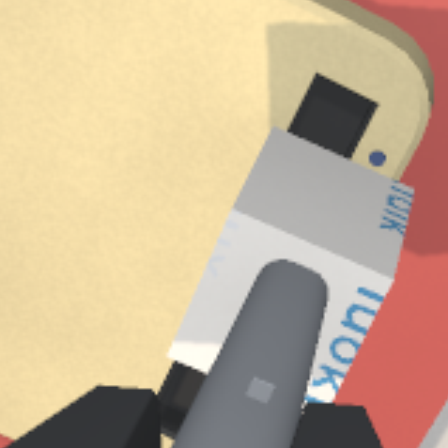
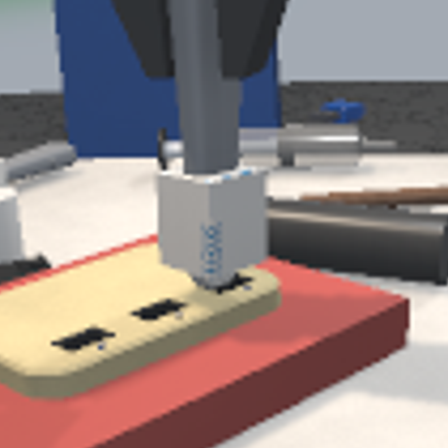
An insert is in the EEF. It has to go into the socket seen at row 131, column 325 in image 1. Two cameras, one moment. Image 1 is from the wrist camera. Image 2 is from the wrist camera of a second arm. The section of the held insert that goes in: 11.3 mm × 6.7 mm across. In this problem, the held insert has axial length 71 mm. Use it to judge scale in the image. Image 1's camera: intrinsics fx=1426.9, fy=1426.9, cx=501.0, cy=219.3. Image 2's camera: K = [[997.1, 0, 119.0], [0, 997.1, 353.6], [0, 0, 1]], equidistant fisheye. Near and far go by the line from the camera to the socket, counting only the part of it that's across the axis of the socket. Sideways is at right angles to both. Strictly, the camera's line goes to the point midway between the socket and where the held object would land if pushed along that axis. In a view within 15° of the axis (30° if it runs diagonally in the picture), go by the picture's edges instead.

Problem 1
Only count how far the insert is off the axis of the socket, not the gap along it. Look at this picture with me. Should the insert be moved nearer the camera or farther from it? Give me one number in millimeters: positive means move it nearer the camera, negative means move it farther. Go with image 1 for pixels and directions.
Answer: +8 mm
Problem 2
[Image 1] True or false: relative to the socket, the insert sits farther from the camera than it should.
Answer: True
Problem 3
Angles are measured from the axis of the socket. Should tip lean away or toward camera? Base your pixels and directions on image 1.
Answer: toward
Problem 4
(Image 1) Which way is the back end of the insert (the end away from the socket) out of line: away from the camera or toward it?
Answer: Toward it
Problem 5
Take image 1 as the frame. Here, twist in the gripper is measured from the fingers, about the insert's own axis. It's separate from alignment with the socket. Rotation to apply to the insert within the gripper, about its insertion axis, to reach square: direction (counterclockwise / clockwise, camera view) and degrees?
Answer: counterclockwise, 22.4°
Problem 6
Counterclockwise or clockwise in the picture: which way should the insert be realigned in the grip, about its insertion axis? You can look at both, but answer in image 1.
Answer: counterclockwise
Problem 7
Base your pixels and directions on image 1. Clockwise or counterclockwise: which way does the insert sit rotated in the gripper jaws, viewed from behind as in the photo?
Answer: Clockwise
